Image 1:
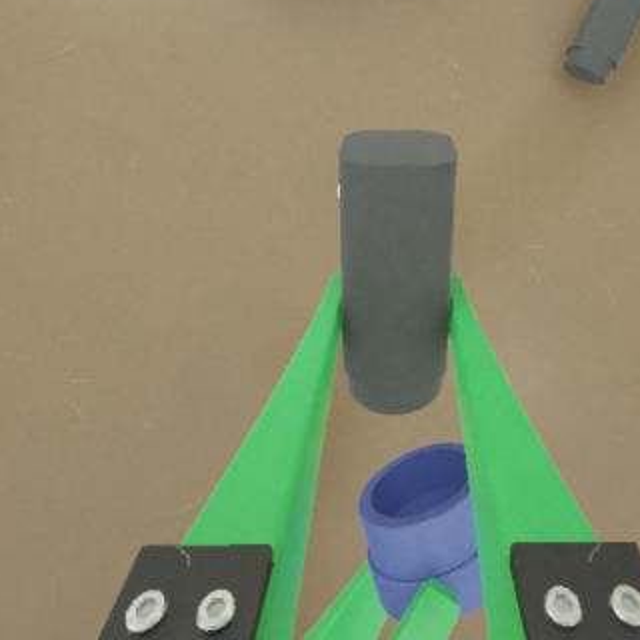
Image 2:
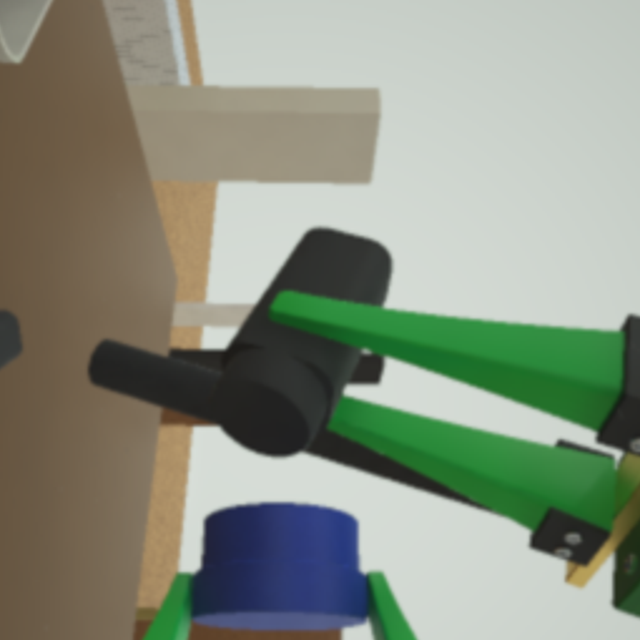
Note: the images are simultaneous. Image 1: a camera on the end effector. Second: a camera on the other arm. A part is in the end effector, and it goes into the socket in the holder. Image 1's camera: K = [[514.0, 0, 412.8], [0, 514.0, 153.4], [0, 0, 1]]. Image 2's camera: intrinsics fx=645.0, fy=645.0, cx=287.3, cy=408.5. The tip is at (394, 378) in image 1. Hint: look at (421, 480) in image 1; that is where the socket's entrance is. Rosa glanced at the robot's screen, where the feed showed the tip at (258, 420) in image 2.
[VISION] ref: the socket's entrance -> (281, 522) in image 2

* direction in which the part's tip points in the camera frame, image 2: [-0.36, 0.68, -0.64]
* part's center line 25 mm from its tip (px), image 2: (291, 362)
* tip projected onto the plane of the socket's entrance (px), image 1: (422, 467)
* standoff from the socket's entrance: 27.9 mm
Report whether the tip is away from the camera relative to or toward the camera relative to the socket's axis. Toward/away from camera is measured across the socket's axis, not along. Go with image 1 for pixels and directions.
away
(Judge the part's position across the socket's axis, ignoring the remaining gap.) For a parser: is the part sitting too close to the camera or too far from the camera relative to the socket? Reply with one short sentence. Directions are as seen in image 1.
It is too far from the camera.
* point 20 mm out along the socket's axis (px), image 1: (400, 413)
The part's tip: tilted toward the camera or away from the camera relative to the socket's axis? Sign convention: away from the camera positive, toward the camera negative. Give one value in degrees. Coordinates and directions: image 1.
+24
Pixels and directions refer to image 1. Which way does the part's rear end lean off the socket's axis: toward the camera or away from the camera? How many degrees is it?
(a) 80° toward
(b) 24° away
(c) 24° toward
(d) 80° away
c
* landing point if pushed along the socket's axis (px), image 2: (255, 522)
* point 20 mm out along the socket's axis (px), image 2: (282, 448)
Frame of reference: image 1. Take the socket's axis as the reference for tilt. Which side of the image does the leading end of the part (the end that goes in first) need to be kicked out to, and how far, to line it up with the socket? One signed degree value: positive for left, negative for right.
-15°
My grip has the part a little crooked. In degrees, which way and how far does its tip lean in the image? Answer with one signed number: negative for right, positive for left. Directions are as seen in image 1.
15°
